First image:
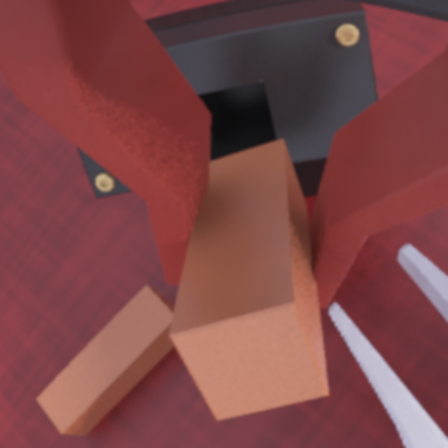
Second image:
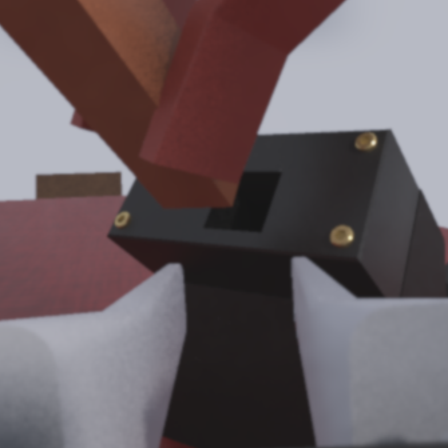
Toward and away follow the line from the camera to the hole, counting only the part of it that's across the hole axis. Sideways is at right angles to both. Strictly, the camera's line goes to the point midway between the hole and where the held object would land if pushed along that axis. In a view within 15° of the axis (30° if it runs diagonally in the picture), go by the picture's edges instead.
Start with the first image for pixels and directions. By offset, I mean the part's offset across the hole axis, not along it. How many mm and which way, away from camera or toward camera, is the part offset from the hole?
4.8 mm away from the camera.
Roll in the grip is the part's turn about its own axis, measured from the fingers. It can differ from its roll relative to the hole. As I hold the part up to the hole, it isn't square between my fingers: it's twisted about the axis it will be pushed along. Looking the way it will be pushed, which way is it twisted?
Counterclockwise
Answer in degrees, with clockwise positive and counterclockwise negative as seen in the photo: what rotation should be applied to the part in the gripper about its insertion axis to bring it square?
+27°
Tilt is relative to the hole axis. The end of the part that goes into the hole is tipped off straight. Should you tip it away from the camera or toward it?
toward
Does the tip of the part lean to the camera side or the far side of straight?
It leans to the far side, by 3°.
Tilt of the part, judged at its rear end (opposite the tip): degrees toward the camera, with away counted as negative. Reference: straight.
3°
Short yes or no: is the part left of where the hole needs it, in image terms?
No
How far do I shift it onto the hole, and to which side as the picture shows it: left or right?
9.0 mm to the left
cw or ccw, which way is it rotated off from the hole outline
ccw
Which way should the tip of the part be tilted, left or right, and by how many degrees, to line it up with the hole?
Right, 3 degrees
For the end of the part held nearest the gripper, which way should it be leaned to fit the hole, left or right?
left
